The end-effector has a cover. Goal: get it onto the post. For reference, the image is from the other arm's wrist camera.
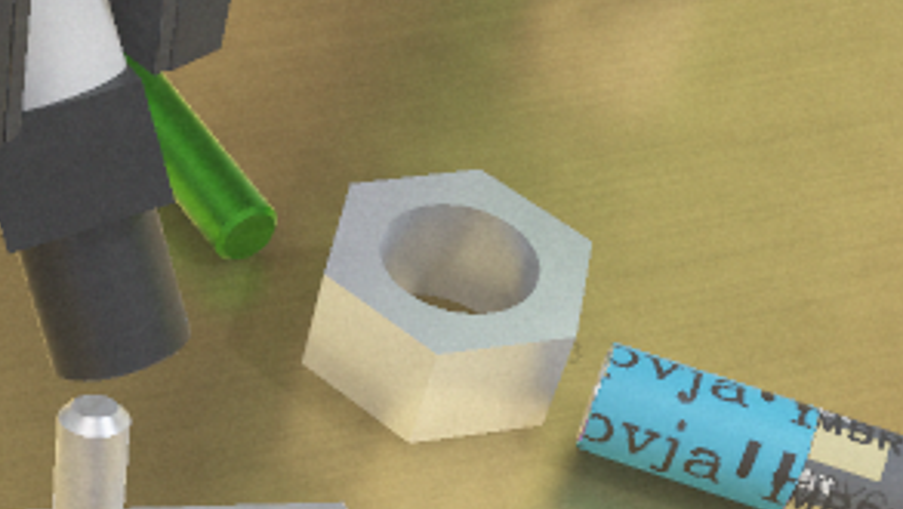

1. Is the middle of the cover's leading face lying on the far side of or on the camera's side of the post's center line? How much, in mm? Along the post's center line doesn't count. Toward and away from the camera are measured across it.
1 mm to the camera's side
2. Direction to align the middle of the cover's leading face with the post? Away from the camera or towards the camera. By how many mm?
1 mm away
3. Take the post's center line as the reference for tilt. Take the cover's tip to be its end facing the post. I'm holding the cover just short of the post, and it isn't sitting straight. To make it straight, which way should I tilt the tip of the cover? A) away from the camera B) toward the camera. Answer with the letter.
A
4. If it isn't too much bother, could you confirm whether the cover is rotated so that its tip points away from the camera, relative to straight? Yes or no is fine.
No
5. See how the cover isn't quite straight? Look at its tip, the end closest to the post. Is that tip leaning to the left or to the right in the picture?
Right
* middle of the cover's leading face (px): (122, 352)
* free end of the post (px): (94, 406)
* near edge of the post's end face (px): (93, 418)
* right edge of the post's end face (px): (117, 407)
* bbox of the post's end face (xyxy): [71, 394, 117, 418]
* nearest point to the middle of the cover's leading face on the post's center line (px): (98, 348)
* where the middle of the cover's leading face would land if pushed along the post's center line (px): (117, 410)
